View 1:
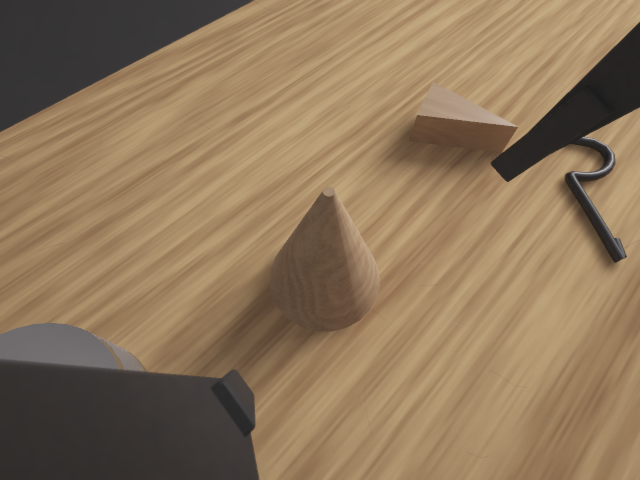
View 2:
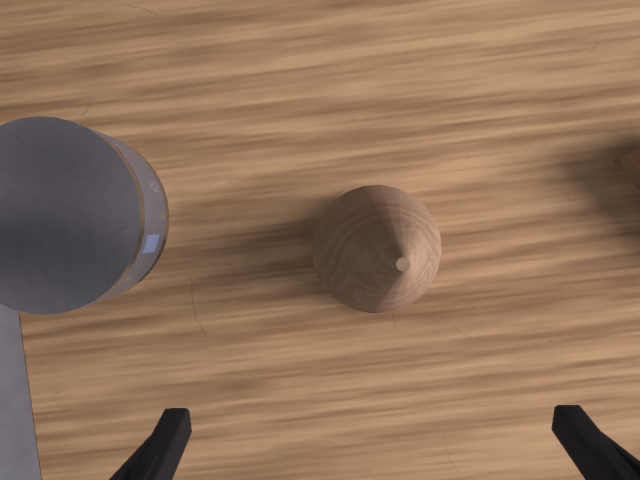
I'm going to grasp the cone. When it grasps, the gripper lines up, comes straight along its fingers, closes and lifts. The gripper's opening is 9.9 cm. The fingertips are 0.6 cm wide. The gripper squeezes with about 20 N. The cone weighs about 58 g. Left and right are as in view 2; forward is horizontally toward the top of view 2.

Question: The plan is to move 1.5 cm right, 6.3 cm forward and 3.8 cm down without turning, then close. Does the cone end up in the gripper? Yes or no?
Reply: No

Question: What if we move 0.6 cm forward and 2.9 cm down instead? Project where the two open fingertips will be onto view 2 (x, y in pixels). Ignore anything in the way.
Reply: (216, 366) and (510, 363)

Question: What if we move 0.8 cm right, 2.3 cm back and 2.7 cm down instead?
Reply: (240, 451) and (535, 450)

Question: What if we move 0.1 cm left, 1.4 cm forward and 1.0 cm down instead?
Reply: (198, 358) and (533, 355)

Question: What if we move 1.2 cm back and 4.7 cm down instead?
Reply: (228, 398) and (491, 396)

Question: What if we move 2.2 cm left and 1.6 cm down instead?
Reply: (135, 398) and (454, 395)
